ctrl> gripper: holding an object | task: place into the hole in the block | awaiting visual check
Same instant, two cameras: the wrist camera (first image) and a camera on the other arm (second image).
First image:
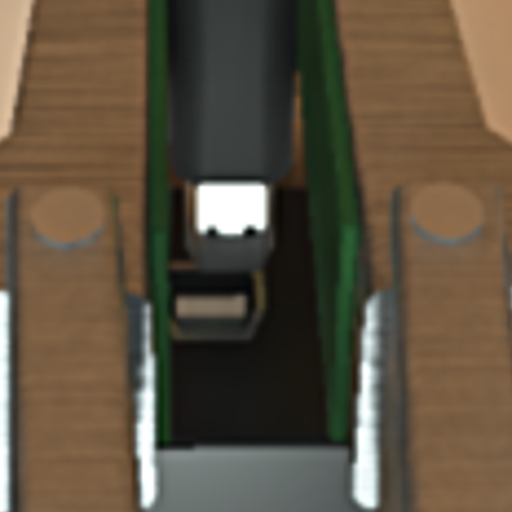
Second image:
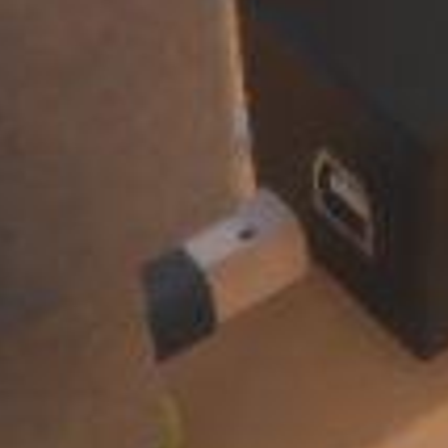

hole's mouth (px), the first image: (211,300)
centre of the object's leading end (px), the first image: (229,243)
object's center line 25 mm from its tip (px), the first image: (231,37)
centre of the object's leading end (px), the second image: (285,225)
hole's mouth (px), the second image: (342,199)
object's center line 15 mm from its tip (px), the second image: (162,292)
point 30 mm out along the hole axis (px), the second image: (91,336)
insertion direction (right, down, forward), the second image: [0.81, -0.47, 0.36]
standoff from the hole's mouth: 6.2 mm
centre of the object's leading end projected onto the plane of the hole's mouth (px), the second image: (333,199)
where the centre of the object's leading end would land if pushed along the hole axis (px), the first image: (228,289)
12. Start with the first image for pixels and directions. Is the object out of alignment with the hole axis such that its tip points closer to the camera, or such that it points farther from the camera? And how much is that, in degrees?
0 degrees
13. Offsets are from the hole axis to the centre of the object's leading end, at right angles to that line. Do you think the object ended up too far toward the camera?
No
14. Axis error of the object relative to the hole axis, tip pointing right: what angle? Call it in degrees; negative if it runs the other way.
0
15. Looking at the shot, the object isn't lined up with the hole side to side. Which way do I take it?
Left
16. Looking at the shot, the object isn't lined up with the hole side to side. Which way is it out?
Right
